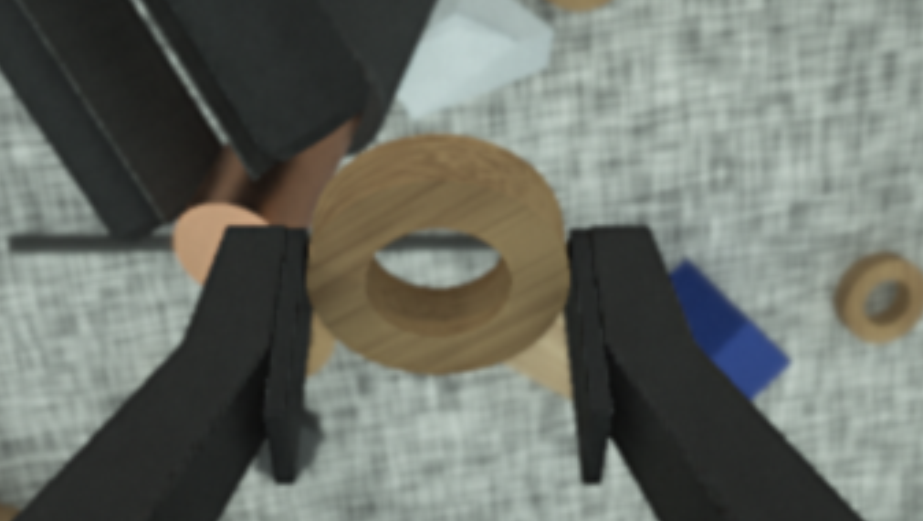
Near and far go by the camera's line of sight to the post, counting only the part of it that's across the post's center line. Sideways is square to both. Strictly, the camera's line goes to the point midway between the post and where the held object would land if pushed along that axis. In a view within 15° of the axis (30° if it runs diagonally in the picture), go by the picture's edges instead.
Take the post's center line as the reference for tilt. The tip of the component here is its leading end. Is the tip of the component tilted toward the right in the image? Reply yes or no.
no

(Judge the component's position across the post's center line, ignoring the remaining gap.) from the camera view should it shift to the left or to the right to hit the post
to the left

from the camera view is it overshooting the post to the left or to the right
to the right

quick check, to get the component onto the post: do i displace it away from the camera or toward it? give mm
away from the camera, 16 mm

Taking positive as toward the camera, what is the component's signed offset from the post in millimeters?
+16 mm
